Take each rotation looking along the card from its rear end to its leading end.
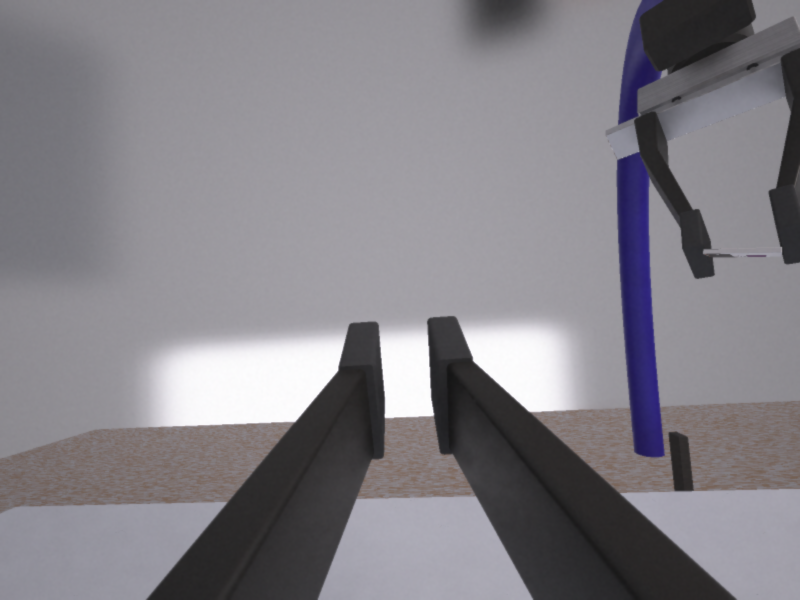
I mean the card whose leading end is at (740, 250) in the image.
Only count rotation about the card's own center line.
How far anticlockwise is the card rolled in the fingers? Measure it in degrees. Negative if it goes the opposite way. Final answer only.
12
